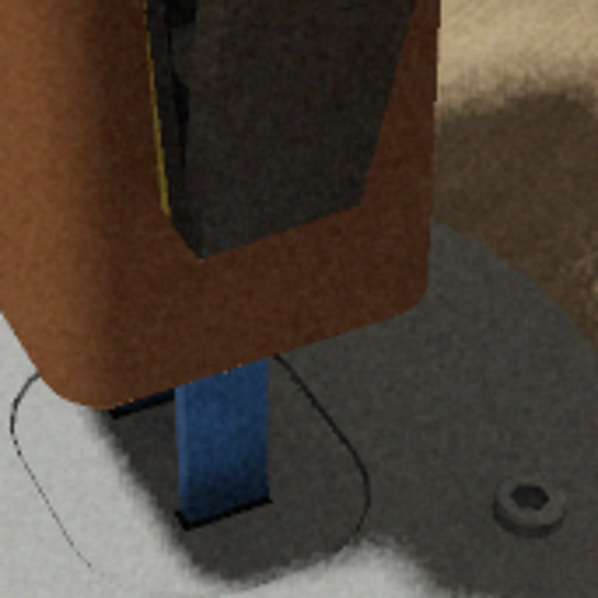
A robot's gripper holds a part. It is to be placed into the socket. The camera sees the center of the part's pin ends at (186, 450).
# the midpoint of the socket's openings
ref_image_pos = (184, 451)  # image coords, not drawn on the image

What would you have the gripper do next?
It's lined up and straight, so guide it straight in.
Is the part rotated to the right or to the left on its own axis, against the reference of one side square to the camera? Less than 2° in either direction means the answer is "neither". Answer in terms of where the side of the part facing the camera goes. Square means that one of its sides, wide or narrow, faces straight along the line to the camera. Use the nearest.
right
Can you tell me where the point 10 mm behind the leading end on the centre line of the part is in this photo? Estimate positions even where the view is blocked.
(182, 347)
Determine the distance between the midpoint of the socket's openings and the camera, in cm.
16.5 cm
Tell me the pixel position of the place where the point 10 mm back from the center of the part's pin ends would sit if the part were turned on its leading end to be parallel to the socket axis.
(182, 347)
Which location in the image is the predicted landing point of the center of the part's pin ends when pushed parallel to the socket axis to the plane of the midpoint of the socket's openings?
(186, 451)
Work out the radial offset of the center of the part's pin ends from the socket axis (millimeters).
0
